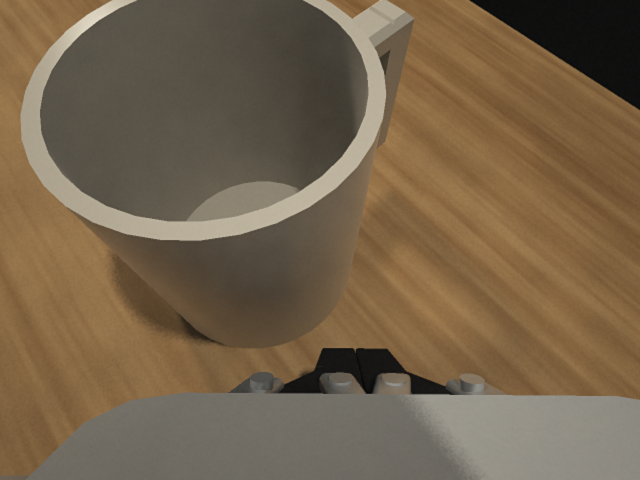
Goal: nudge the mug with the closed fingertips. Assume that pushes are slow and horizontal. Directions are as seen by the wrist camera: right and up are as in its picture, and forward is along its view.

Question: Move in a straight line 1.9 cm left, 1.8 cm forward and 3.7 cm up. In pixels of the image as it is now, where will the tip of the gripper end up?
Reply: [284, 241]

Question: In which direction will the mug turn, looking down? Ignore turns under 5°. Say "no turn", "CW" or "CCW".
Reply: no turn
